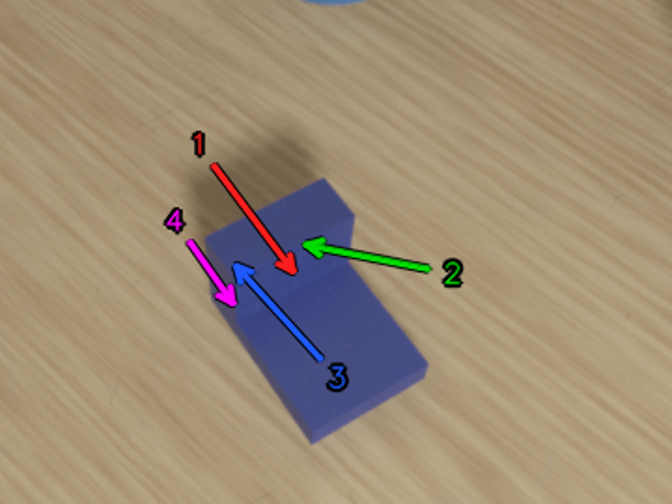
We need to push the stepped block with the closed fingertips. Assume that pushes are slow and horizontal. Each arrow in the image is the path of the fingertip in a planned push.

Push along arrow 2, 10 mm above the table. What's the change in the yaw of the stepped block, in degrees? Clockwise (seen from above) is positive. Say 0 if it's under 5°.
-35
